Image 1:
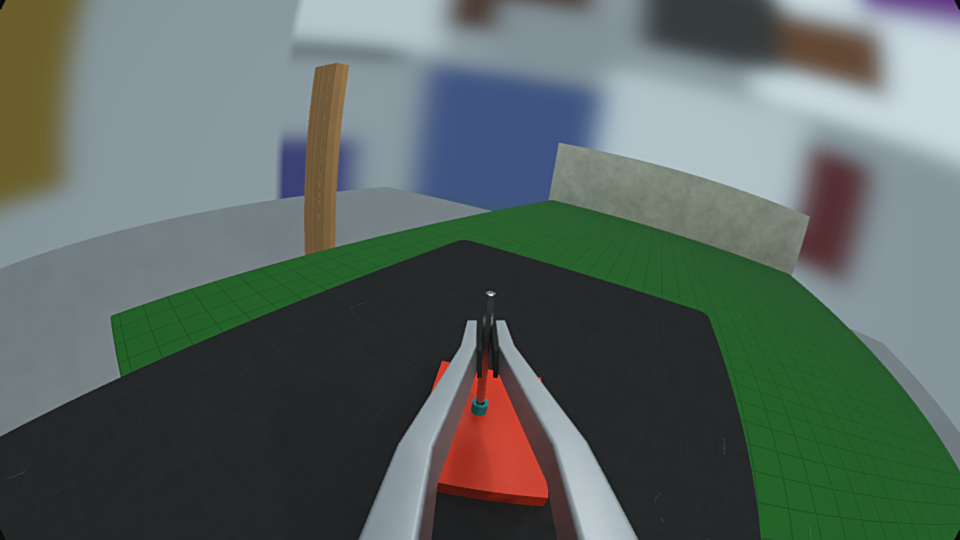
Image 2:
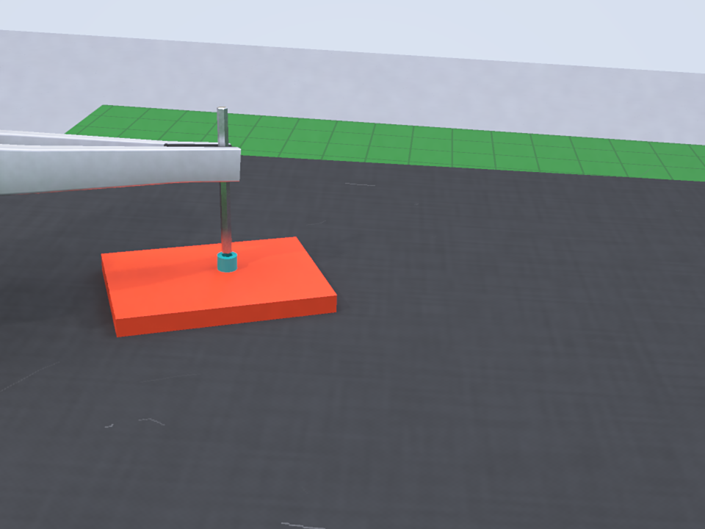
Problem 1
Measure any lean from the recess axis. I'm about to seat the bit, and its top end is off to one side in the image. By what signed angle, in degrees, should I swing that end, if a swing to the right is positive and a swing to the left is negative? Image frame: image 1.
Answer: 4°
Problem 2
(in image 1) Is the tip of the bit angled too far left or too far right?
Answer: Too far right
